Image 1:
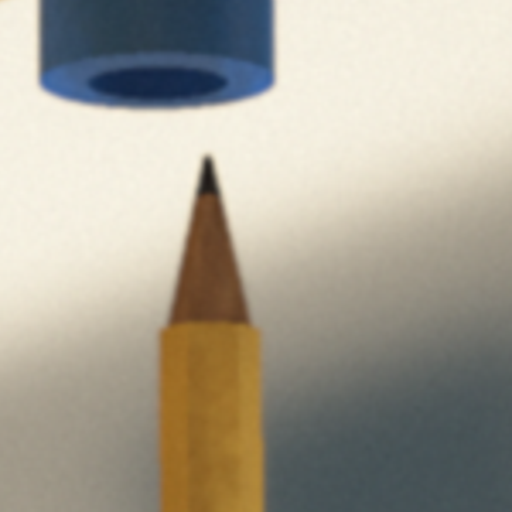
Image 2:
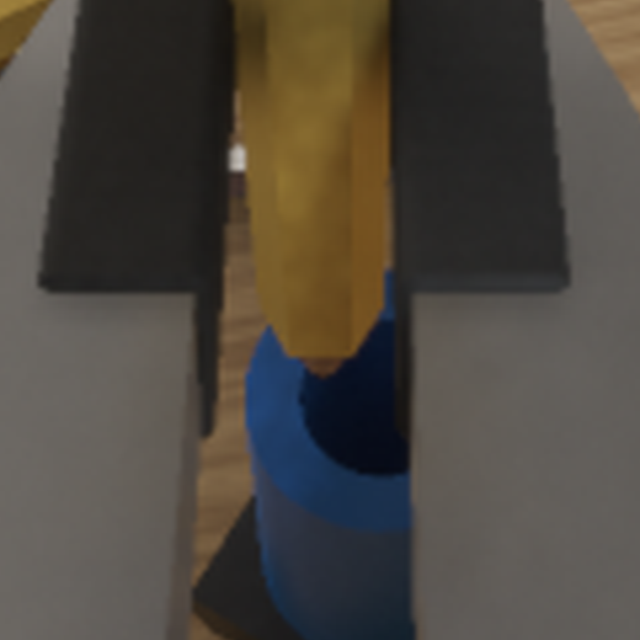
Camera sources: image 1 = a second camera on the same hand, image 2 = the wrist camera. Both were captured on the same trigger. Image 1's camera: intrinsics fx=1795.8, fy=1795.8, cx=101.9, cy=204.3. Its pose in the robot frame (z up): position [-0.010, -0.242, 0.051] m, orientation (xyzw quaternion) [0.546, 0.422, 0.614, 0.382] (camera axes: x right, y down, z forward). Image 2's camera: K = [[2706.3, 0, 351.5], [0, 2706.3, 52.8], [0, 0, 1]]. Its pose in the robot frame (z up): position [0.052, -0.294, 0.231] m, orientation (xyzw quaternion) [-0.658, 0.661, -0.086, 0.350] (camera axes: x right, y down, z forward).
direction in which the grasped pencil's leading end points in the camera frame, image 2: [0.00, 0.42, 0.91]
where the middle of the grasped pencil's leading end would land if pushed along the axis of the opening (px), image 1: (207, 83)
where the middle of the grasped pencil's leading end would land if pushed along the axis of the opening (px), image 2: (324, 400)
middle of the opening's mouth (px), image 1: (157, 83)
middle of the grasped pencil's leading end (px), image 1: (207, 155)
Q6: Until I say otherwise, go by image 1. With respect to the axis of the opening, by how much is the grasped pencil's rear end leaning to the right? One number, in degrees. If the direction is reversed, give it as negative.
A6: 0
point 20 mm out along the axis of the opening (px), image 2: (383, 316)
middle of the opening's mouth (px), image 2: (381, 397)
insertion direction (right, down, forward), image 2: [0.00, 0.42, 0.91]
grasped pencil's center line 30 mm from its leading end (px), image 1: (211, 481)
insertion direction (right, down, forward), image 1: [0.00, -0.98, 0.17]
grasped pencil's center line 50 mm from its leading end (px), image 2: (315, 123)
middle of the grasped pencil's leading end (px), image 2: (323, 373)
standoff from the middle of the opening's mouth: 7 mm
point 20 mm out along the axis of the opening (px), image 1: (158, 295)
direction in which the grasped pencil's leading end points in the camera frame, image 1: [0.00, -0.98, 0.17]
